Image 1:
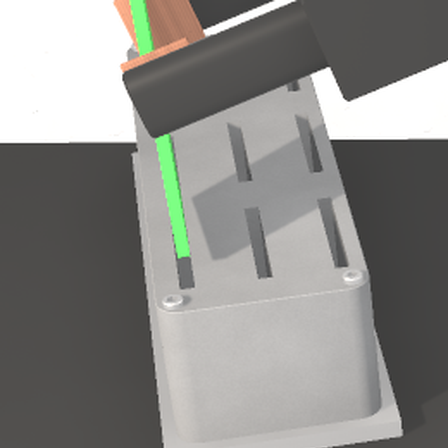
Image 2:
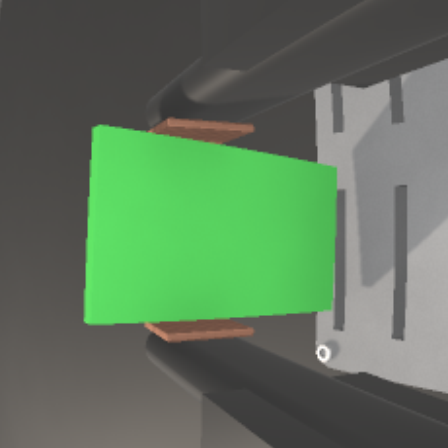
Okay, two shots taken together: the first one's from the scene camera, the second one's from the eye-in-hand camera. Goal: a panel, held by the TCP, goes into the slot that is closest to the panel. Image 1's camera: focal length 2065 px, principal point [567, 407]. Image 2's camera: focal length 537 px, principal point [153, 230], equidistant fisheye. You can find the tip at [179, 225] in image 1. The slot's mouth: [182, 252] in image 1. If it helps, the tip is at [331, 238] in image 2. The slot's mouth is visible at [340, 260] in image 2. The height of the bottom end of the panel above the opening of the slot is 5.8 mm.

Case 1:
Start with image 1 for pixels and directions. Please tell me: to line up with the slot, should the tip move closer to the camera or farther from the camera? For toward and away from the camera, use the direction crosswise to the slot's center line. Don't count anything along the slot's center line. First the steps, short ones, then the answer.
Image 1: tip at [179, 225], slot at [182, 252]
Image 2: tip at [331, 238], slot at [340, 260]
Let g be the gap along the axis, d the offset away from image 1's camera, and s the offset to the right in image 1
s ≈ 0.4 mm
In image 1 it looks 8.7 mm out along the axis: 0.88 g + 0.47 d = 8.7
In image 2 it looks -7.5 mm across the axis (down is positive): -1.0 d + 0.09 s = -7.5
Solving: g = 5.9 mm, d = 7.5 mm
Final answer: Closer
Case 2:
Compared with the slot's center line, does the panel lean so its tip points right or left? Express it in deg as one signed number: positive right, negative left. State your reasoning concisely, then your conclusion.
Tip at [179, 225]
50 mm back along its center line: [153, 82]
If it were straight, that would be at [157, 84]
The difference has a component of 4.5 px left
At about 3.24 px/mm, that's 4.5 / 3.24 = 1.4 mm
Its tail end leans asin(1.4 / 50) = 2° that way, so its tip points right
Final answer: +2
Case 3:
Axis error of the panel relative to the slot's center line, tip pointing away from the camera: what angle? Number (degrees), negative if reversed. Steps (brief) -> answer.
Tip at [179, 225]
50 mm back along its center line: [153, 82]
If it were straight, that would be at [157, 84]
The difference has a component of 3.2 px farther from the camera
At about 1.31 px/mm, that's 3.2 / 1.31 = 2.4 mm
Its tail end leans asin(2.4 / 50) = 3° that way, so its tip points closer to the camera
Final answer: -3
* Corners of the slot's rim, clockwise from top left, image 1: [170, 218], [184, 216], [195, 287], [180, 289]
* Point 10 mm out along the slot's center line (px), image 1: [178, 224]
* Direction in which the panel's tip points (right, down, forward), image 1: [0.07, 0.85, 0.52]
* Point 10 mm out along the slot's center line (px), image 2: [322, 261]
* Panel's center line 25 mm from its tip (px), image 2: [279, 235]
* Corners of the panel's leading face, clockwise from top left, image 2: [328, 168], [337, 167], [332, 310], [323, 309]
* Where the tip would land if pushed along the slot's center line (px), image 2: [341, 238]
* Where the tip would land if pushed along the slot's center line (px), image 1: [182, 240]
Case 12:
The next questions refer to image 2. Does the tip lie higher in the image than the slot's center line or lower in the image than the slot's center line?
Higher
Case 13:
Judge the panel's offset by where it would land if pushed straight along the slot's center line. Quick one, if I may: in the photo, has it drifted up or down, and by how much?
Up, 7.6 mm
